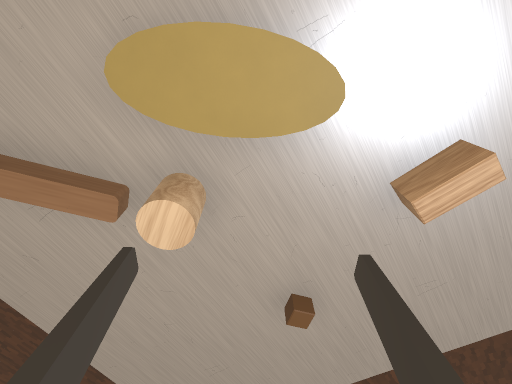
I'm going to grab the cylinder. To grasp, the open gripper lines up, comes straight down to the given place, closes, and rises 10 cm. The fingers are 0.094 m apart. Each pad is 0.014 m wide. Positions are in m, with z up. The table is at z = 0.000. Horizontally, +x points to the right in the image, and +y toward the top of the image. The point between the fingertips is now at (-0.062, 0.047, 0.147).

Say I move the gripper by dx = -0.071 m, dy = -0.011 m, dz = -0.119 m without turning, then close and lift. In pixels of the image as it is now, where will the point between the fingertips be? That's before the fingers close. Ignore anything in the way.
(165, 177)

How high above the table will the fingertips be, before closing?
0.027 m

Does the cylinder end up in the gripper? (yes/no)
no
